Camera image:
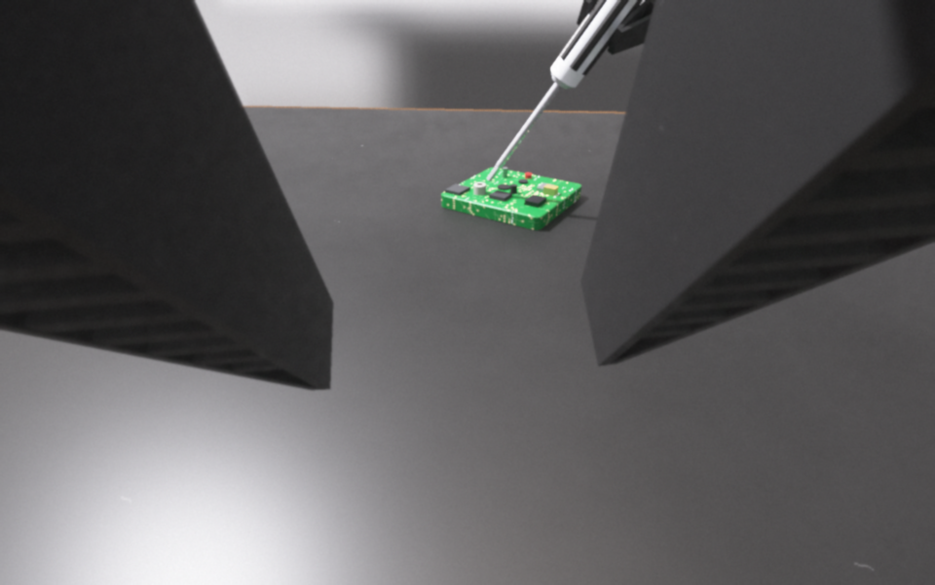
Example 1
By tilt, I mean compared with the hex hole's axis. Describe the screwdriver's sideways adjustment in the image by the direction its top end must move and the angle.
Left, 31°
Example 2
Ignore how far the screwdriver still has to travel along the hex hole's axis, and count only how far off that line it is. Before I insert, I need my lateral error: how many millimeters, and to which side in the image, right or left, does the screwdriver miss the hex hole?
4.9 mm, right
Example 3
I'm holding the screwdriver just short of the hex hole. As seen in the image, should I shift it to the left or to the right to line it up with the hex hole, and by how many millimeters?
To the left, 4.9 mm
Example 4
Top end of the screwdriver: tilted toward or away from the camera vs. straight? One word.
toward
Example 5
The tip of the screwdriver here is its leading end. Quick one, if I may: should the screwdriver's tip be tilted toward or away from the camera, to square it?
Toward
